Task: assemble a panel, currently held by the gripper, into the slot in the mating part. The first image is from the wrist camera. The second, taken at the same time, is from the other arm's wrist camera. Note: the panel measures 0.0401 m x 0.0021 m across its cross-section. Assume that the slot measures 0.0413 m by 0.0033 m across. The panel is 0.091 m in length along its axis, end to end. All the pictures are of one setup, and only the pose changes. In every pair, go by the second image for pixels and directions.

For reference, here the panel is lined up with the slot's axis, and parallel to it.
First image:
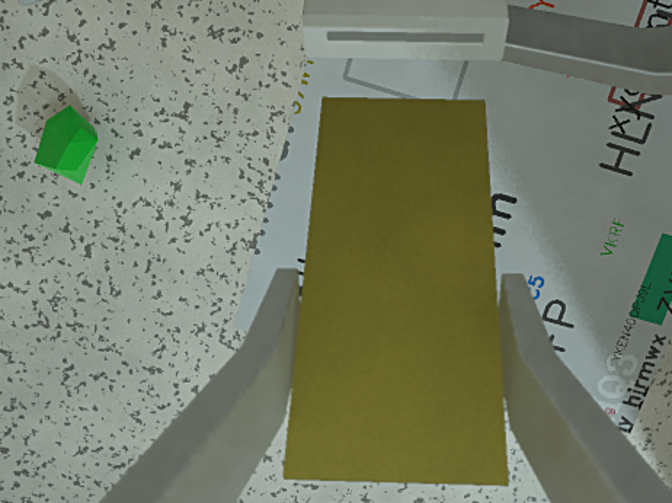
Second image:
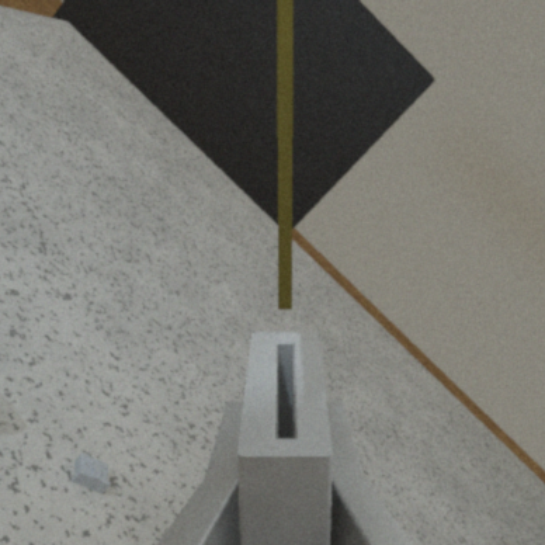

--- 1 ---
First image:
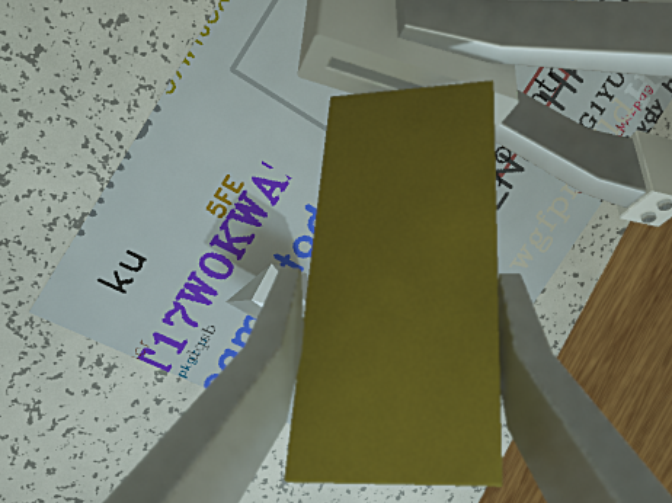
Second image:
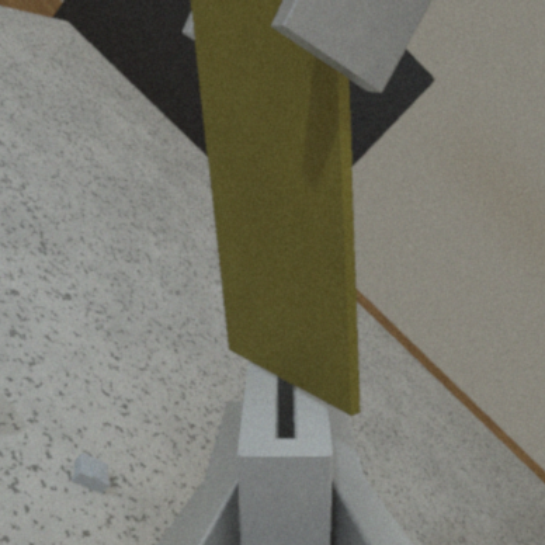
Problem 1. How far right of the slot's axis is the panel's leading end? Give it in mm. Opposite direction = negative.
0.5
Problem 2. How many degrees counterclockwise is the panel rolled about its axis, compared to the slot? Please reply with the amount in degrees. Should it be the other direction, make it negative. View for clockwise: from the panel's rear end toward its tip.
35
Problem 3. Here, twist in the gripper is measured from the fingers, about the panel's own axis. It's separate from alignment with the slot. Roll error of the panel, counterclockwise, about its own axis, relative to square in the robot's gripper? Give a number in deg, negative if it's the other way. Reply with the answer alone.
12
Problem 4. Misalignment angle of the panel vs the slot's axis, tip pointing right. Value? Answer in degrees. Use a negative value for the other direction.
4
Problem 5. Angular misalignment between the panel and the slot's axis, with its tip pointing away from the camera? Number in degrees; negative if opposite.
0
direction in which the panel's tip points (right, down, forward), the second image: [0.07, 0.93, 0.37]
